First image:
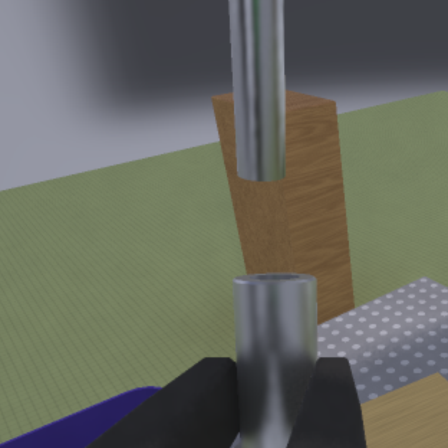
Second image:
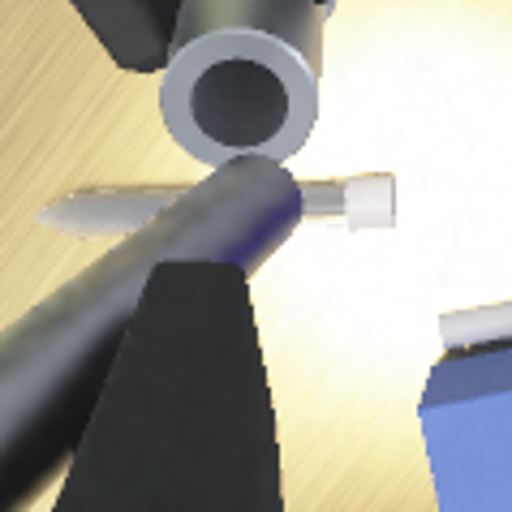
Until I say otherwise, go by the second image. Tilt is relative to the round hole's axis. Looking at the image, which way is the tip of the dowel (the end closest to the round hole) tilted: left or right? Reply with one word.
right

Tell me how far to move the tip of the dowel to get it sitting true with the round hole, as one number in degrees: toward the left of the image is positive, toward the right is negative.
13°

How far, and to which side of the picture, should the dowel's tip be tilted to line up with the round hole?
13° to the left

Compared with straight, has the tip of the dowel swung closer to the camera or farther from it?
farther

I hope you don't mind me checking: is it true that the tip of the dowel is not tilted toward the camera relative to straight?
Yes

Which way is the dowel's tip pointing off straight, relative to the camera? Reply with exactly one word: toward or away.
away

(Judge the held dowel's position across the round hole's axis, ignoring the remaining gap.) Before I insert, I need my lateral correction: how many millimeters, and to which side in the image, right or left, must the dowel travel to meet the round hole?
2 mm, left

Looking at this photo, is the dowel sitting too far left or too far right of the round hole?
It's sitting too far right.
